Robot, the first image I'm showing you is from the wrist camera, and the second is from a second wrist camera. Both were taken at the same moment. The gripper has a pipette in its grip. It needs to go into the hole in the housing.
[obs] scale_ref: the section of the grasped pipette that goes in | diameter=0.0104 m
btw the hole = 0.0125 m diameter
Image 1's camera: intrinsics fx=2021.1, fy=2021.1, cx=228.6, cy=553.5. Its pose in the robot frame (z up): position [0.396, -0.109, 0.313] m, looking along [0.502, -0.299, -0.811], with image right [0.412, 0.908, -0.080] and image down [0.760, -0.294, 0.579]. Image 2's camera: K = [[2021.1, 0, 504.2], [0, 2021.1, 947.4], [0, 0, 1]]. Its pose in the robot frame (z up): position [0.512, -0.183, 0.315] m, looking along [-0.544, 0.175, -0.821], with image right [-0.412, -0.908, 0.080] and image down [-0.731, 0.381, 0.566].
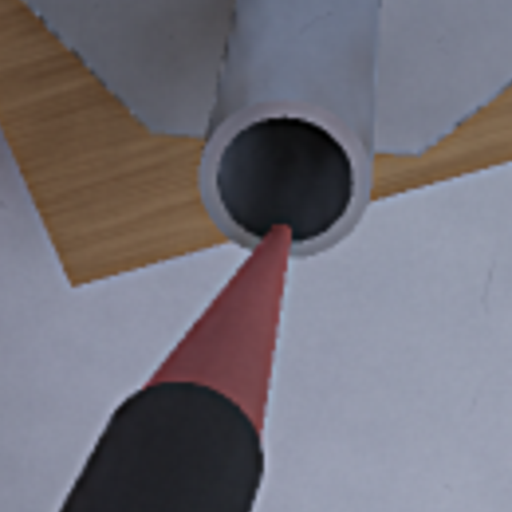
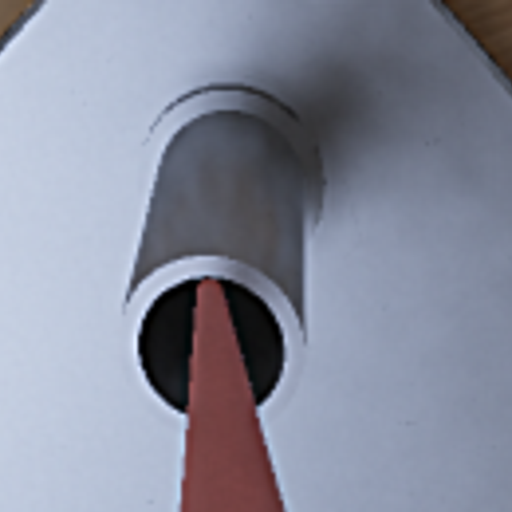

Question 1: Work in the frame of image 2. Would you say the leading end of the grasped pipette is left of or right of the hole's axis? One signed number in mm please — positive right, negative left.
-0.8

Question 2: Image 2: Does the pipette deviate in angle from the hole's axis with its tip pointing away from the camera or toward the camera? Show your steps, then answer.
Tip at [209, 290]
30 mm back along its center line: [228, 478]
If it were straight, that would be at [193, 414]
The difference has a component of 59.6 px away from the camera
At about 13.16 px/mm, that's 59.6 / 13.16 = 4.5 mm
Its tail end leans asin(4.5 / 30) = 9° that way, so its tip points toward the camera
=> toward

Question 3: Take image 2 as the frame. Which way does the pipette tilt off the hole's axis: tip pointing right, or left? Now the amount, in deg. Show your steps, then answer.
Tip at [209, 290]
30 mm back along its center line: [228, 478]
If it were straight, that would be at [193, 414]
The difference has a component of 43.7 px right
At about 13.96 px/mm, that's 43.7 / 13.96 = 3.1 mm
Its tail end leans asin(3.1 / 30) = 6° that way, so its tip points left
=> 6° left

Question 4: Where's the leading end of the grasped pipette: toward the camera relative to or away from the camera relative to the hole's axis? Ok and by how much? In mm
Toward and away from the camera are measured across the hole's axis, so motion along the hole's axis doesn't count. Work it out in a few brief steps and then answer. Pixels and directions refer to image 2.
Image 2: tip at [209, 290], hole at [211, 350]
Image 1: tip at [280, 234], hole at [285, 181]
Let g be the gap along the axis, d the offset away from image 2's camera, and s the offset to the right in image 2
s ≈ -0.8 mm
In image 2 it looks -4.8 mm out along the axis: 0.31 g + 0.95 d + 0.01 s = -4.8
In image 1 it looks 4.9 mm out along the axis: 0.43 g - 0.9 d - 0.09 s = 4.9
Solving: g = 0.4 mm, d = -5.2 mm
=> 5.2 mm toward

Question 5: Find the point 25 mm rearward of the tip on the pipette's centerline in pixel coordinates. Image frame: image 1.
[242, 322]

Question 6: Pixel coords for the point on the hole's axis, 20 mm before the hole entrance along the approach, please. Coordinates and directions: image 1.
[271, 284]

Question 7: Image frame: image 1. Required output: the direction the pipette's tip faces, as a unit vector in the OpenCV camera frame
[0.15, -0.43, 0.89]

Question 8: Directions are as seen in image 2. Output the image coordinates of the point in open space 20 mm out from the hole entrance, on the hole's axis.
[201, 433]

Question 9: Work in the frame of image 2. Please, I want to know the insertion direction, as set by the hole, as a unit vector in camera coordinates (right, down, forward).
[-0.08, -0.57, 0.82]

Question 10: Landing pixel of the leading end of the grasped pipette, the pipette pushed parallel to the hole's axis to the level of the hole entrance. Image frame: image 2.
[210, 288]

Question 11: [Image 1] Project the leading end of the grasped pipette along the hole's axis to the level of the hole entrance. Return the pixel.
[281, 232]

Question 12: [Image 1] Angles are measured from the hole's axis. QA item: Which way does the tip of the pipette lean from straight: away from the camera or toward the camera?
The tip leans 9° away from the camera.

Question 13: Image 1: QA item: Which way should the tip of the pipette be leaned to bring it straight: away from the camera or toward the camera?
The tip should be leaned 9° toward the camera.
